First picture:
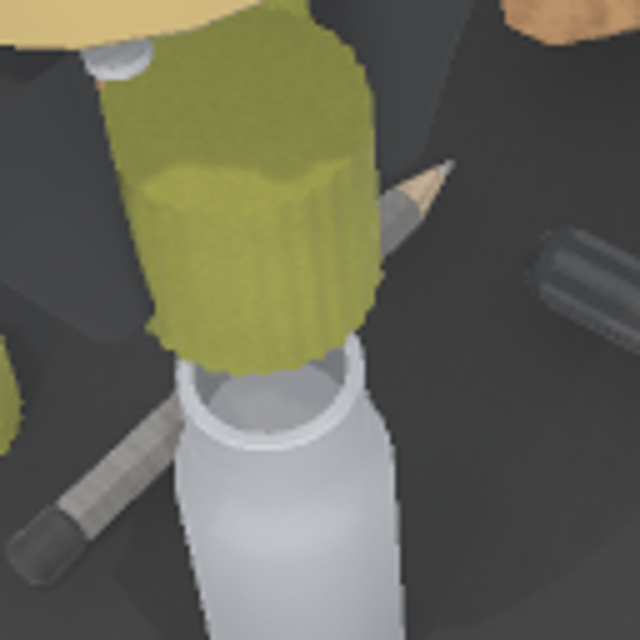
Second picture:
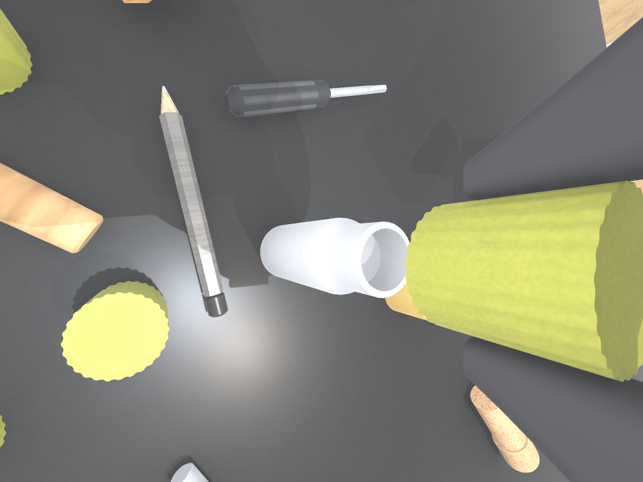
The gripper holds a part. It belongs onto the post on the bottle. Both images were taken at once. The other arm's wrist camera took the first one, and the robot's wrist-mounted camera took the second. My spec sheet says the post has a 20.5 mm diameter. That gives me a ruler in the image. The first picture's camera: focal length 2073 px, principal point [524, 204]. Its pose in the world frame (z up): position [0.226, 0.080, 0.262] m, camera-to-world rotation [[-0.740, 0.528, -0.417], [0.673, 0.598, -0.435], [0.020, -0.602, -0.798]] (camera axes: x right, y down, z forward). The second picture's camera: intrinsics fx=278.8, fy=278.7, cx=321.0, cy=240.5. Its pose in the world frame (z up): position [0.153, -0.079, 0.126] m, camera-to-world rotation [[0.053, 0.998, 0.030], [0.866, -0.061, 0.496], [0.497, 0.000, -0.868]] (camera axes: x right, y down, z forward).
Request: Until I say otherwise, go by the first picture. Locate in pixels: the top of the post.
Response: [270, 367]
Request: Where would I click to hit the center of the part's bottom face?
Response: [257, 271]
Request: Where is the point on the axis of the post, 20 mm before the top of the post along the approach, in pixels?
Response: [254, 261]
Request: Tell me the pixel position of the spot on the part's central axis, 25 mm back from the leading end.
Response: [235, 115]
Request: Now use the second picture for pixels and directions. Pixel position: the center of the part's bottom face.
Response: [448, 264]
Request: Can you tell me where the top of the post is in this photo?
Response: [386, 259]
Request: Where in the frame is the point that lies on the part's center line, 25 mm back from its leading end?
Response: [616, 278]
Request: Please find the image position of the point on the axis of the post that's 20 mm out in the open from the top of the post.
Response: [454, 265]
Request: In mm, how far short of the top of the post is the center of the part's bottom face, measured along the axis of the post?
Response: 18.4 mm
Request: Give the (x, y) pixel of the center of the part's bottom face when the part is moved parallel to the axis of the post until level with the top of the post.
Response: [387, 259]
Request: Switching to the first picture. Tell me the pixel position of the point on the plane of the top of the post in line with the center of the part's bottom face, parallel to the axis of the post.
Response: [271, 368]
